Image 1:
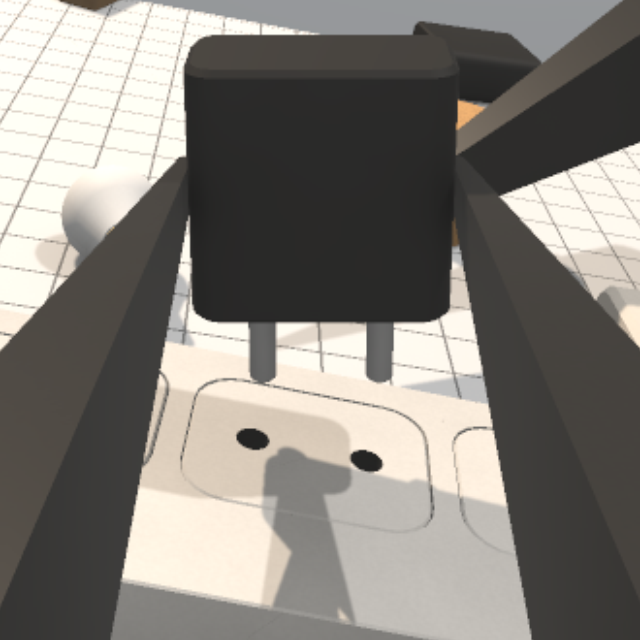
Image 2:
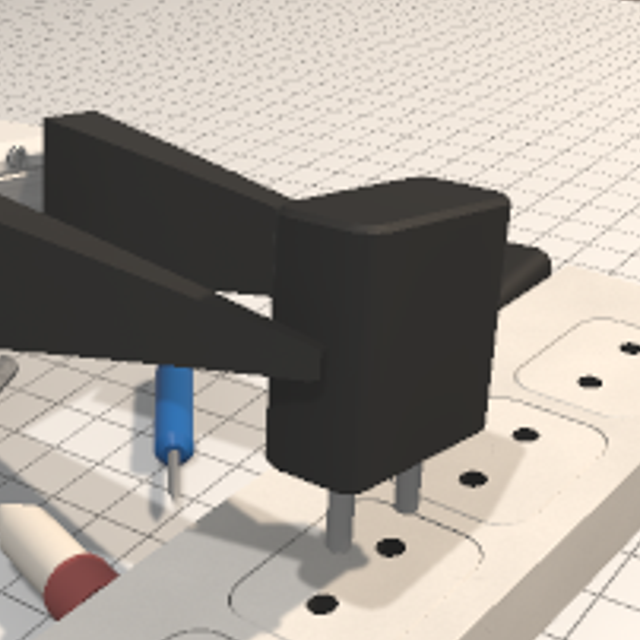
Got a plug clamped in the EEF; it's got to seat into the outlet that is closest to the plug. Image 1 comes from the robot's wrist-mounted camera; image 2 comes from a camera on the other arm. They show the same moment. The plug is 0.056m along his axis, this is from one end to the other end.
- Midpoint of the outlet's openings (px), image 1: (309, 449)
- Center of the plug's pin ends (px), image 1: (321, 377)
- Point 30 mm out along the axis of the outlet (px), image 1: (348, 290)
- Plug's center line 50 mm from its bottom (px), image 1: (321, 88)
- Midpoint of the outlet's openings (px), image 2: (357, 575)
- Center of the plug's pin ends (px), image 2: (373, 528)
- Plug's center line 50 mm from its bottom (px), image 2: (397, 236)
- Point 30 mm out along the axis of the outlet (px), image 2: (345, 429)
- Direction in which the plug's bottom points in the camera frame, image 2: [-0.09, 0.86, 0.50]
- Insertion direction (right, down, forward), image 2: [0.02, 0.77, 0.64]
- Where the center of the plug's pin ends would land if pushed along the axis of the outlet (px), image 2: (376, 581)
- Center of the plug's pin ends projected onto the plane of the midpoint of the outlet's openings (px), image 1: (307, 434)

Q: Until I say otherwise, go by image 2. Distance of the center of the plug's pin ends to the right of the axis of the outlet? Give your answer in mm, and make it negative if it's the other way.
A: 3.3

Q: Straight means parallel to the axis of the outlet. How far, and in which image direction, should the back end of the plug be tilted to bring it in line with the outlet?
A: 7° to the left

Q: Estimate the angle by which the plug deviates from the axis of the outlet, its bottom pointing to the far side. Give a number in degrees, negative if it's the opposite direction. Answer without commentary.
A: -9

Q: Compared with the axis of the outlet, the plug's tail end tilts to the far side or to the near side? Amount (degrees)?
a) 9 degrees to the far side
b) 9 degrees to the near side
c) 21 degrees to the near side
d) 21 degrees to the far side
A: a

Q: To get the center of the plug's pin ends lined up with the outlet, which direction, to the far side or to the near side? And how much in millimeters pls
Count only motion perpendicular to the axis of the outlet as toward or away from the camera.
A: Far side, 2.1 mm

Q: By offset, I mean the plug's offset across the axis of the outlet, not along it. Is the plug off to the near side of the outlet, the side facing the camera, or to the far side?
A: near

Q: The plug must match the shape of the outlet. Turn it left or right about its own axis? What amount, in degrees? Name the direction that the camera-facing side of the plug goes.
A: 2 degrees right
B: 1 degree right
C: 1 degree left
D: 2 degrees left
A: D

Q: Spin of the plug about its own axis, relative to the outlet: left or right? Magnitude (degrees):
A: Right, 2 degrees

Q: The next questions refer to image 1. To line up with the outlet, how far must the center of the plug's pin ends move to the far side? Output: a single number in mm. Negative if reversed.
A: -3.8

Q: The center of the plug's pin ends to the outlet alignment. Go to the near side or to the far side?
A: Near side
